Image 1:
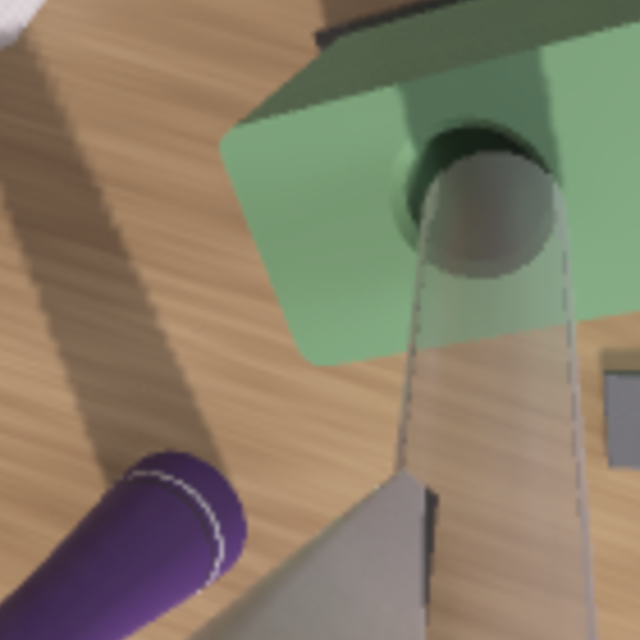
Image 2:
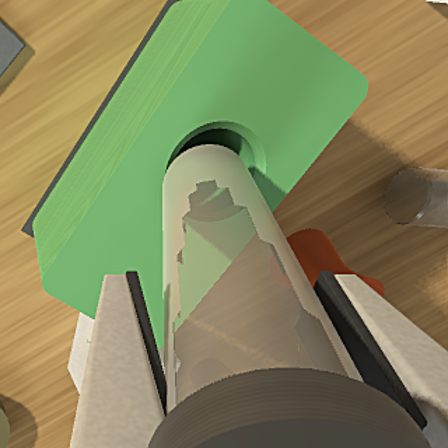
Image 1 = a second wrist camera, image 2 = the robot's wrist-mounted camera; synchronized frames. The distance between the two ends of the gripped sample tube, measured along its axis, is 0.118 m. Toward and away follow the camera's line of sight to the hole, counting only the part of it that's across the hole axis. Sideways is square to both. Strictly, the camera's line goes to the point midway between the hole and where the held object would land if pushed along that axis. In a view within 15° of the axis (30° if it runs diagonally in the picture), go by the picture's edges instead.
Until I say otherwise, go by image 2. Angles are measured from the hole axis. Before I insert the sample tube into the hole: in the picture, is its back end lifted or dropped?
Dropped
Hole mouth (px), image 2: (215, 173)
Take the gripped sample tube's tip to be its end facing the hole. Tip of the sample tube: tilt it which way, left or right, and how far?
13° to the left
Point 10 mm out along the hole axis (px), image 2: (228, 182)
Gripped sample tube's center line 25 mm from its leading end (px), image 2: (212, 215)
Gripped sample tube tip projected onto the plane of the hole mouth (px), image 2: (201, 182)
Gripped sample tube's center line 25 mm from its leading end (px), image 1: (492, 311)
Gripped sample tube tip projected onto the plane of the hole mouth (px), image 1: (499, 205)
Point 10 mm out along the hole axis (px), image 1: (456, 226)
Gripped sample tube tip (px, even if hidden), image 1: (494, 213)
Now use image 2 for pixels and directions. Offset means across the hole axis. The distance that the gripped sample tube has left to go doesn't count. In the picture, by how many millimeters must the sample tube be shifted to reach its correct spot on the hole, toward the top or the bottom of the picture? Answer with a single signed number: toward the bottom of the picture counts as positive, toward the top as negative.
-2.4 mm
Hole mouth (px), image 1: (471, 200)
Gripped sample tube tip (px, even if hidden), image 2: (205, 185)
